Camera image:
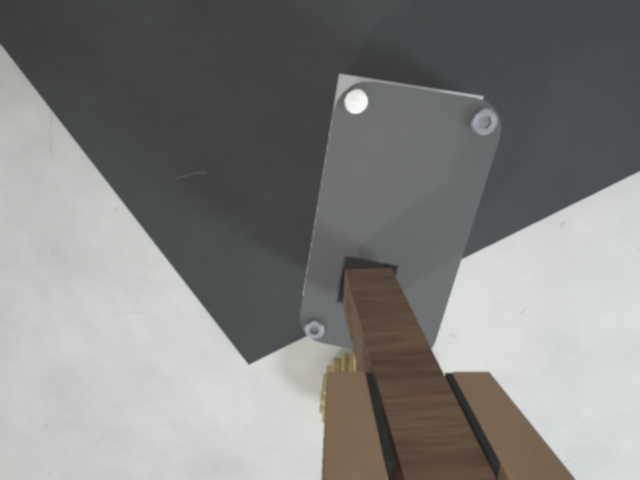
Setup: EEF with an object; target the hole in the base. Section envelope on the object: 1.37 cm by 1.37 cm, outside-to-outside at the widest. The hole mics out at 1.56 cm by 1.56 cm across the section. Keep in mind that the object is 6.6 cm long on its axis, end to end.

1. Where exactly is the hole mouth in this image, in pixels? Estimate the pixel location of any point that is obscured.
(365, 284)
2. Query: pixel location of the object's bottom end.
(366, 288)
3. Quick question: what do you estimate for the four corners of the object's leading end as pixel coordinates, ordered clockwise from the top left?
(345, 269), (391, 268), (387, 306), (343, 308)
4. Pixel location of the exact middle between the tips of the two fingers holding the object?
(406, 396)
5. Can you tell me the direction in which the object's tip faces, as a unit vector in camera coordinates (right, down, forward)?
[-0.06, -0.45, 0.89]
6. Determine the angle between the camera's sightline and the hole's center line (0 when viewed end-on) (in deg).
26
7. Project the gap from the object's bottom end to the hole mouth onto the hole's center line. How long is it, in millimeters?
4.3 mm
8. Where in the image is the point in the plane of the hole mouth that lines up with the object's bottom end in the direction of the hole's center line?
(366, 282)
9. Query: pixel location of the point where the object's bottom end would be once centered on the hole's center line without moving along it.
(366, 290)
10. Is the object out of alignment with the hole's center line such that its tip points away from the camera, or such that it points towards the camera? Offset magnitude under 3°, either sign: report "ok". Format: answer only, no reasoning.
towards
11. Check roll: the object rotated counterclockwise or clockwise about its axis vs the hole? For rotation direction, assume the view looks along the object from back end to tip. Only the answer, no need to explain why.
counterclockwise
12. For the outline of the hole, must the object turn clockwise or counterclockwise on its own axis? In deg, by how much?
8° clockwise
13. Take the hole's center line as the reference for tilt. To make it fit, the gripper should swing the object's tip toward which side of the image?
Right
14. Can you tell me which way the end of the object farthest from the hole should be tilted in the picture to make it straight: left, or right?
Left
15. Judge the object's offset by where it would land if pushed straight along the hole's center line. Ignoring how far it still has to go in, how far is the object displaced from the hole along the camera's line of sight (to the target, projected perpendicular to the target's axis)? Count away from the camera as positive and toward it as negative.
-0.7 mm
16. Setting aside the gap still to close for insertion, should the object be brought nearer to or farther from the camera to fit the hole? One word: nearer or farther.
farther
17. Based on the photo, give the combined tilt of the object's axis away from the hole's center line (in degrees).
12
